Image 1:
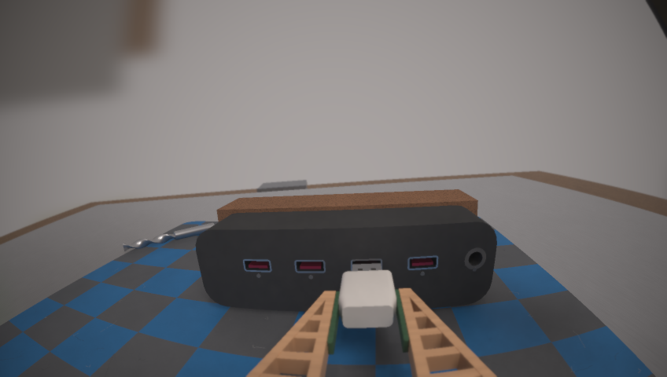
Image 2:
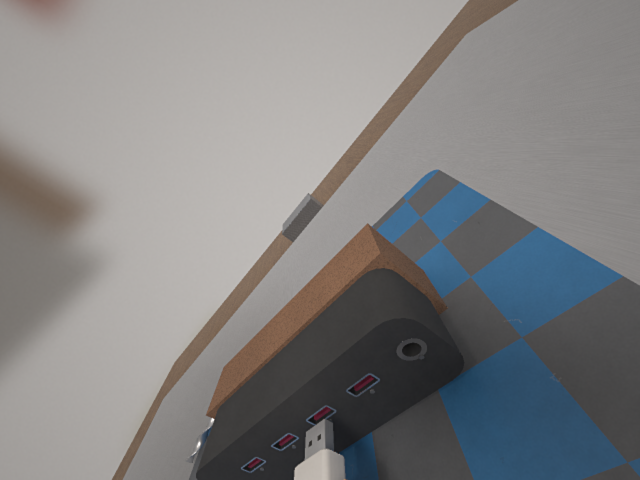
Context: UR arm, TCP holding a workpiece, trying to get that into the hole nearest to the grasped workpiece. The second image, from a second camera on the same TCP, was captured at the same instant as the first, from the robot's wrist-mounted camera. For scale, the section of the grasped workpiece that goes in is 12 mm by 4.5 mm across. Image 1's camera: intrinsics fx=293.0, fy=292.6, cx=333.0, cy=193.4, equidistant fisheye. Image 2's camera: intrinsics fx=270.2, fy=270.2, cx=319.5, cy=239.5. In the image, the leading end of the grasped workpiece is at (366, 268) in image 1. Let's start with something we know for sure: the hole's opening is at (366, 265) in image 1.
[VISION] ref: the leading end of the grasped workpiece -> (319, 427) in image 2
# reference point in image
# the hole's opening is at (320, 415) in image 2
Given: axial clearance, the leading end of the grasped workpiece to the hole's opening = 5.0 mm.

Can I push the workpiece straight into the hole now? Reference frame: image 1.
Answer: Not yet. Shift the workpiece 1.0 mm farther from the camera. Then push it straight in.

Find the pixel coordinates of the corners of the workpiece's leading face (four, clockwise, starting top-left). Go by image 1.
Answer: (352, 264), (380, 263), (381, 272), (352, 273)

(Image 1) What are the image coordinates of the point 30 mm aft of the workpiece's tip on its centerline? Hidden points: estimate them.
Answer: (367, 306)

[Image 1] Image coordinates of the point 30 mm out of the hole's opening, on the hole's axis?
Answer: (367, 301)

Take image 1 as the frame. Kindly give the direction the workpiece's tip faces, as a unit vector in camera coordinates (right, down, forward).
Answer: [0.09, -0.19, 0.98]

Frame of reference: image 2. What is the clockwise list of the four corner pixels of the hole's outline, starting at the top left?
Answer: (307, 420), (326, 406), (335, 411), (315, 424)

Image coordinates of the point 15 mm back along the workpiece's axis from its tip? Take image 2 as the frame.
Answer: (319, 472)

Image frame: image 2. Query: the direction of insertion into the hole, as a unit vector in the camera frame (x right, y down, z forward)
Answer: [0.00, -0.43, 0.90]

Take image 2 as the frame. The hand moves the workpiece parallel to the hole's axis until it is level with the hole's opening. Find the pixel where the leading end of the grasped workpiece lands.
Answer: (319, 414)

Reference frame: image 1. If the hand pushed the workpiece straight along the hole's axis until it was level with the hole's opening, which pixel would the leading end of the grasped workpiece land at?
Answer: (366, 263)
